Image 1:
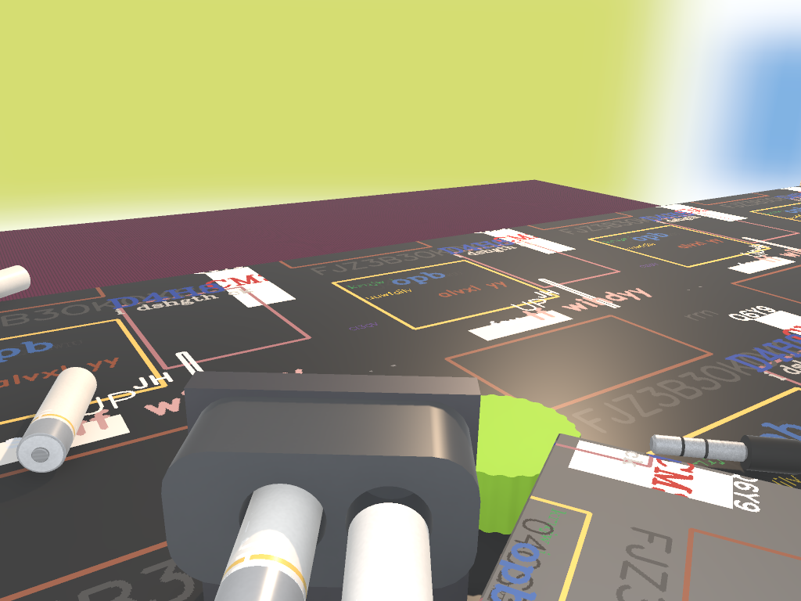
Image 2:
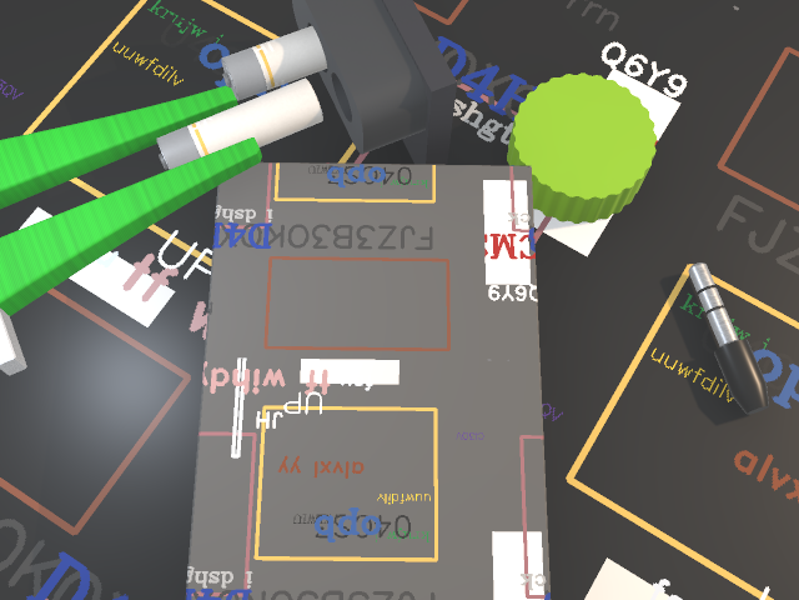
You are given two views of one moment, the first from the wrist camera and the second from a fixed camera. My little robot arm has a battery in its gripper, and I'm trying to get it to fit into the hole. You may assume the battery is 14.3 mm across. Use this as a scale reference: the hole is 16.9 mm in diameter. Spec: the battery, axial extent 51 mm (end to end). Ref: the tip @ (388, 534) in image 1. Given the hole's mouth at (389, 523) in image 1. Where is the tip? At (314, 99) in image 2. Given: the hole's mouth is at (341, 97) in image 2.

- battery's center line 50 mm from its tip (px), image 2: (165, 160)
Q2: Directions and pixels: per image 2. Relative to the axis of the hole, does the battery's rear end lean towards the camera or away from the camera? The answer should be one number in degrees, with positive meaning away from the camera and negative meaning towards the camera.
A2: 2
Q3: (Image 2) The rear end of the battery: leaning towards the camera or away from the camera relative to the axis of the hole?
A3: away
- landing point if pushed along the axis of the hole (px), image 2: (341, 89)
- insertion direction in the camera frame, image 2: [0.91, -0.37, 0.16]
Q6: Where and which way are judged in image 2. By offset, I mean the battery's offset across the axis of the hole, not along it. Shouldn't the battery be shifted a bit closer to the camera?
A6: No
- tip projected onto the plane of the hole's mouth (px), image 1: (389, 503)
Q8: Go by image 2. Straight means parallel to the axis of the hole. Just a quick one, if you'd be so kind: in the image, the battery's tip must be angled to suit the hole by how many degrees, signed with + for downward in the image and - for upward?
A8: +2°
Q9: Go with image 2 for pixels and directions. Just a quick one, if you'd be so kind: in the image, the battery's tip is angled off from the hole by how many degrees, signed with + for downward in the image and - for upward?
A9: -2°
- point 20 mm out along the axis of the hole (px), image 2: (283, 119)
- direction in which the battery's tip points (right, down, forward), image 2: [0.91, -0.40, 0.13]
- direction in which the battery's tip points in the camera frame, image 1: [0.00, -0.37, 0.93]
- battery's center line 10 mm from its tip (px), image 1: (387, 576)
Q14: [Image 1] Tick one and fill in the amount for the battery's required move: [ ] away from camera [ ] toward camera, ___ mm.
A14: Away from camera, 5 mm
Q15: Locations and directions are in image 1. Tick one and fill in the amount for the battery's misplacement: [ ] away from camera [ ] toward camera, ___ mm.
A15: Toward camera, 5 mm
